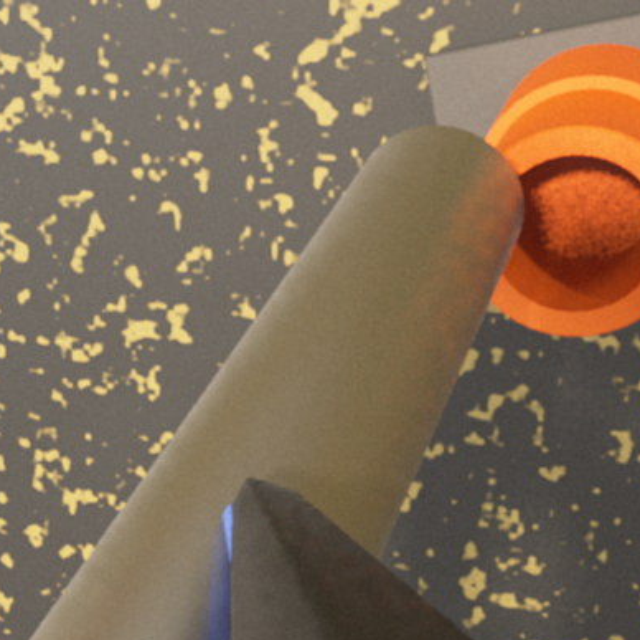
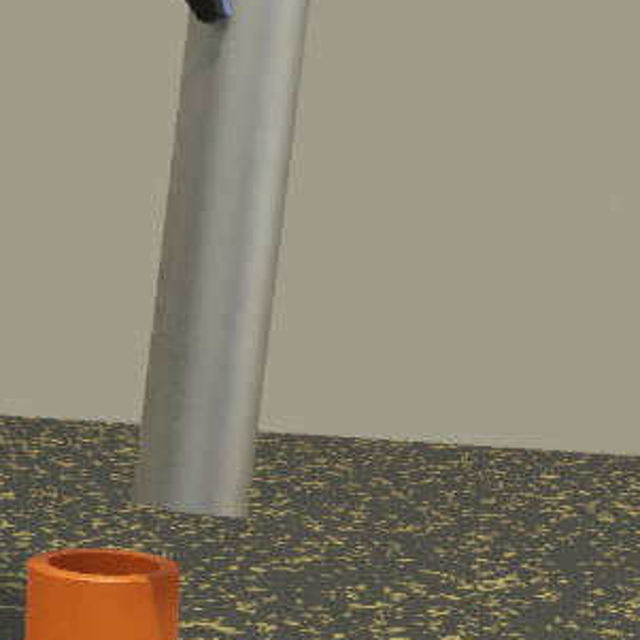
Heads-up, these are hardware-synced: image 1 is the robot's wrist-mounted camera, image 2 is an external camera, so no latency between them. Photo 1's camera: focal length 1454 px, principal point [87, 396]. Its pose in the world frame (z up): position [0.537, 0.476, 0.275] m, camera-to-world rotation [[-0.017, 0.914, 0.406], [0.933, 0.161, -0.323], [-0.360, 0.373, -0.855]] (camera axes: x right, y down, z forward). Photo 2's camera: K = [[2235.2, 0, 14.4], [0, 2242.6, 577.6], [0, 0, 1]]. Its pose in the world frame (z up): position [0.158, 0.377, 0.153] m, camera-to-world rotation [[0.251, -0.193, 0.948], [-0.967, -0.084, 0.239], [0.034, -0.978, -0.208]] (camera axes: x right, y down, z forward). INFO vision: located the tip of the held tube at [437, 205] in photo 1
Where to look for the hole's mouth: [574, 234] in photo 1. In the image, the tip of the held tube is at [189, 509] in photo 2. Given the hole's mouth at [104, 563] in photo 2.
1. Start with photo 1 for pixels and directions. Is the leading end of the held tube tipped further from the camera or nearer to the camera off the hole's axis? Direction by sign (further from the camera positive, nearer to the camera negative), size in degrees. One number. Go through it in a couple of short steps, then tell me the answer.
If it were straight, the held tube would be seen about 17° from end-on
It's seen about 25° from end-on
Its back end leans 25 - 17 = 8° further from the camera, so its leading end points nearer to the camera
=> -8

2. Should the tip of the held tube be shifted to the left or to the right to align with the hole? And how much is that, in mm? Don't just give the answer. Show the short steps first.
Leading end at [437, 205], hole at [574, 234]
Gap along the axis ≈ 13.6 mm
Pushed straight in, it lands at [452, 181]
Its miss has a component of 133.5 px to the left
Scale that way ≈ 7.03 px/mm
Offset = 133.5 / 7.03 = 19.0 mm
=> 19.0 mm right

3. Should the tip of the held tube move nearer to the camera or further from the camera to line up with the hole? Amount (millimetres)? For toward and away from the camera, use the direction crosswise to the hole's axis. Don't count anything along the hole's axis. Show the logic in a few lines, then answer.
Photo 1: leading end at [437, 205], hole at [574, 234]
Photo 2: leading end at [189, 509], hole at [104, 563]
Let g be the gap along the axis, d the offset away from photo 1's camera, and s the offset to the right in photo 1
s ≈ -19.0 mm
In photo 1 it looks -0.1 mm out along the axis: 0.28 g + 0.95 d + 0.14 s = -0.1
In photo 2 it looks 11.5 mm out along the axis: 0.98 g + 0.18 d + 0.09 s = 11.5
Solving: g = 13.7 mm, d = -1.4 mm
=> 1.4 mm further
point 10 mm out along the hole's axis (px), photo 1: [568, 255]
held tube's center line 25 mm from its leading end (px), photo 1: [395, 281]
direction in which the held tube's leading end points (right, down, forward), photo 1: [0.40, -0.48, 0.78]
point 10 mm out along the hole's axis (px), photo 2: [106, 515]
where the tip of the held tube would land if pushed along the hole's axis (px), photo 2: [185, 576]

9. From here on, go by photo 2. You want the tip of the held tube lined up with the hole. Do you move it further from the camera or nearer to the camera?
further

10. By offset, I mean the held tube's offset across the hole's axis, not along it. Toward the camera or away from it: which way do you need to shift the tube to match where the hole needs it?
Away

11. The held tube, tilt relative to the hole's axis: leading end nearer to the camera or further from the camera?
nearer
